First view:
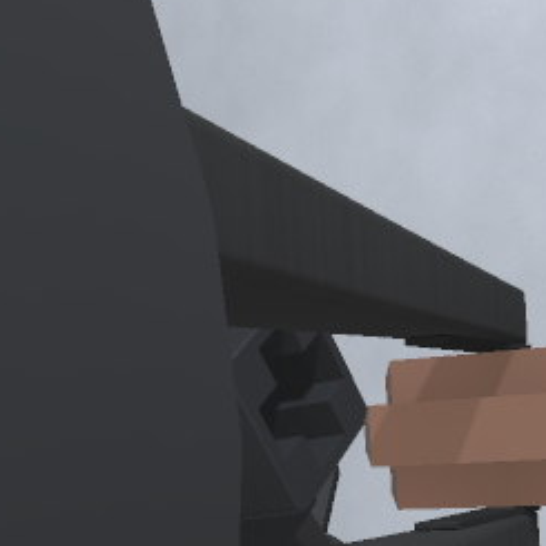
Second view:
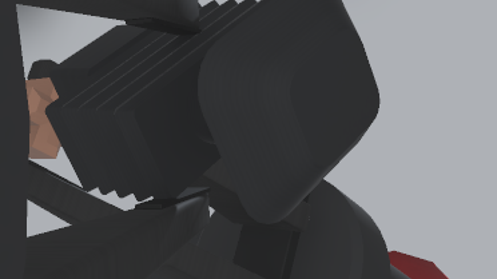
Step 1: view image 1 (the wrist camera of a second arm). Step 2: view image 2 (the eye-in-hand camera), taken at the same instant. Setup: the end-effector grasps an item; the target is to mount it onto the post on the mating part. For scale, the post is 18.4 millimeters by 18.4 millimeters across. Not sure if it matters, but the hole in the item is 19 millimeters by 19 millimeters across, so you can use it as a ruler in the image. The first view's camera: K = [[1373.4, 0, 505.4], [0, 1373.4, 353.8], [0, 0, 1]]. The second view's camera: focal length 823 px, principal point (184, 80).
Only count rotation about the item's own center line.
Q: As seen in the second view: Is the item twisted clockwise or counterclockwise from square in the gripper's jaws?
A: counterclockwise
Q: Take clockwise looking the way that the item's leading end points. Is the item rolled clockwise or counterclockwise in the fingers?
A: counterclockwise
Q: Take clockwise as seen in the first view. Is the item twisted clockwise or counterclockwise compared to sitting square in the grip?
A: clockwise
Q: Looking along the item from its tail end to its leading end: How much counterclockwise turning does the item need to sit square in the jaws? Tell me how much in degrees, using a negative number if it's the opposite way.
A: -29
